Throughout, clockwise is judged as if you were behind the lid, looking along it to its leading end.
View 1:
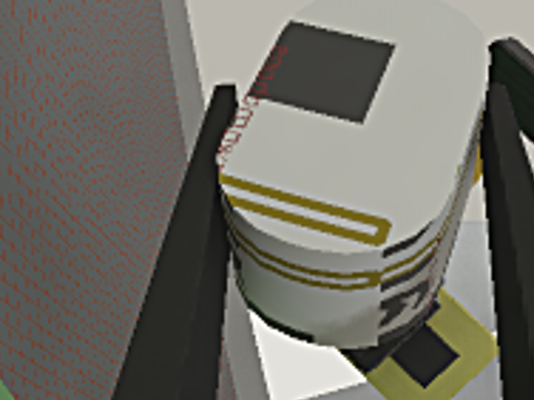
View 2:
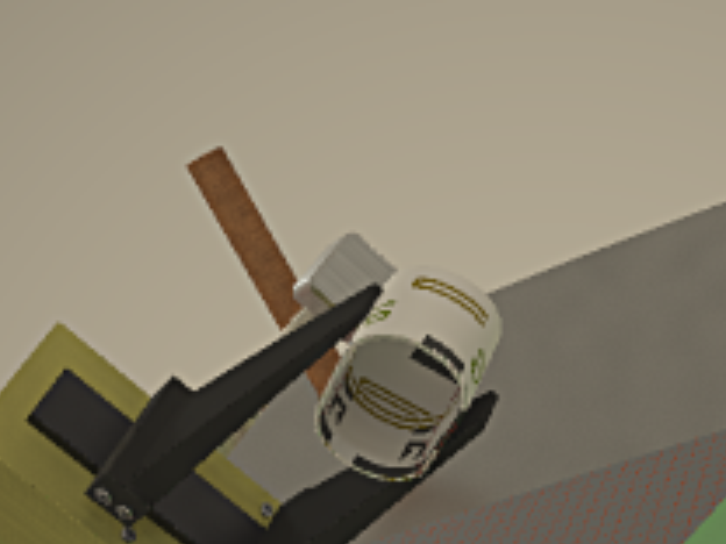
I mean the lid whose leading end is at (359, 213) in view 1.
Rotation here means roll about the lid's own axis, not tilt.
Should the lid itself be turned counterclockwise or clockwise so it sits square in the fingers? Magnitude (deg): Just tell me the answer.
Counterclockwise, 18°
